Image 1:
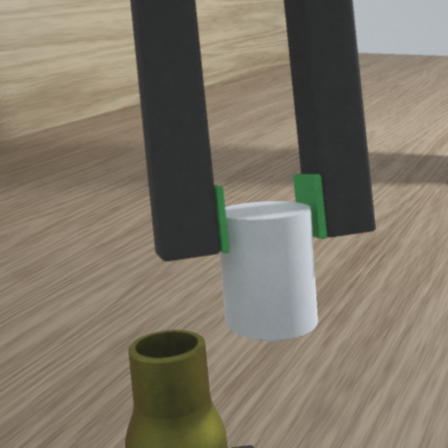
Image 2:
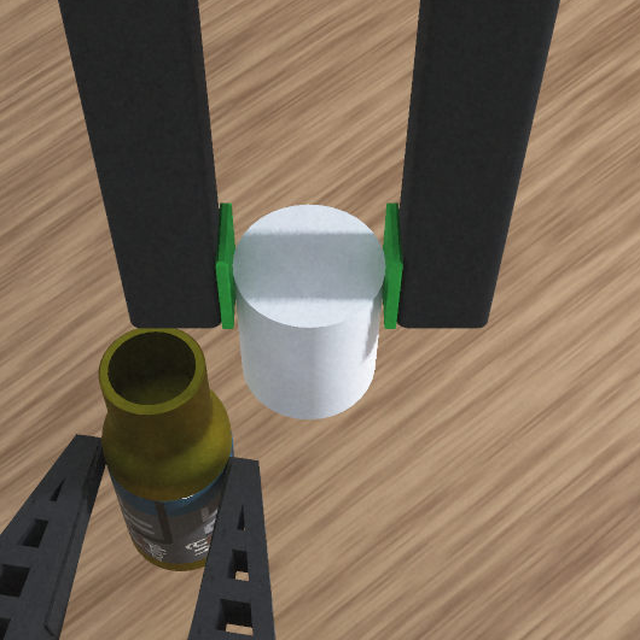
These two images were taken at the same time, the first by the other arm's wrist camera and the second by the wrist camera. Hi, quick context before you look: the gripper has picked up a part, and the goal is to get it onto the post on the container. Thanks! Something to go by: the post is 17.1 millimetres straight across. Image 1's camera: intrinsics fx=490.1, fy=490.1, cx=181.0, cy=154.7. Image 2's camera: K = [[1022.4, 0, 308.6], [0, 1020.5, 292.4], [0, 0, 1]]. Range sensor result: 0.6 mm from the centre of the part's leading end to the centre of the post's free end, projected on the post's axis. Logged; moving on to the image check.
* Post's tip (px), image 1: [166, 344]
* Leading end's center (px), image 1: [270, 321]
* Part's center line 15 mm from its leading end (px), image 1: [266, 257]
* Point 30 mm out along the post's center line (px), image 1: [153, 208]
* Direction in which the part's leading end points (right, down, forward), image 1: [0.08, 0.99, 0.07]
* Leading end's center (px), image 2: [308, 361]
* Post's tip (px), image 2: [151, 367]
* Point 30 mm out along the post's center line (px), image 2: [125, 246]
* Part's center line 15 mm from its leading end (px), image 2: [308, 308]
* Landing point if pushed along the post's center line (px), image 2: [308, 363]
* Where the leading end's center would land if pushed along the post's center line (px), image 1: [271, 323]
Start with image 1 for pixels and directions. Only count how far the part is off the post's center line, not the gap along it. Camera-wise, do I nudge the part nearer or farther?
nearer
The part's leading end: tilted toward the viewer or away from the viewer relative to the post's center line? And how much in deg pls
Away, 3°
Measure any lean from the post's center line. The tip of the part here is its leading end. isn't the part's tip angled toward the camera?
no
